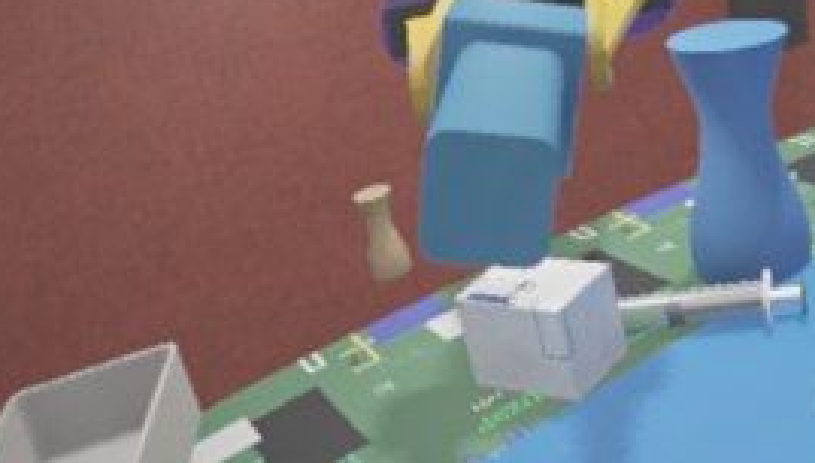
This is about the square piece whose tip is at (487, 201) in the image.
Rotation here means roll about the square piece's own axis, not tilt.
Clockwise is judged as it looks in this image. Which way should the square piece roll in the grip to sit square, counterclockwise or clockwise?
Counterclockwise
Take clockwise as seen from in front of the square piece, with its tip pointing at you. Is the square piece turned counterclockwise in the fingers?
No
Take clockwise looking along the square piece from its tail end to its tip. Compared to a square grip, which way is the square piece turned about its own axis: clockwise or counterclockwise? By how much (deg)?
17° counterclockwise
